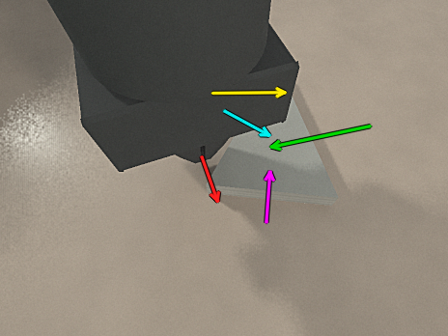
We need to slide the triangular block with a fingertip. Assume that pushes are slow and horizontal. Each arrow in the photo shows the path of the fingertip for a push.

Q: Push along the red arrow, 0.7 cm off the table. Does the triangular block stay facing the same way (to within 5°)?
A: No
